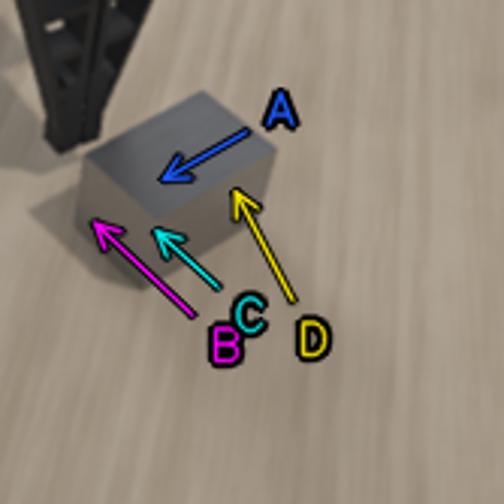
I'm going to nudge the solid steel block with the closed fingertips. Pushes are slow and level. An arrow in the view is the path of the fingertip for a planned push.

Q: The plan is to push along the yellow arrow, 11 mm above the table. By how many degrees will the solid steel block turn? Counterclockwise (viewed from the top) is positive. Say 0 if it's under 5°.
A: 22
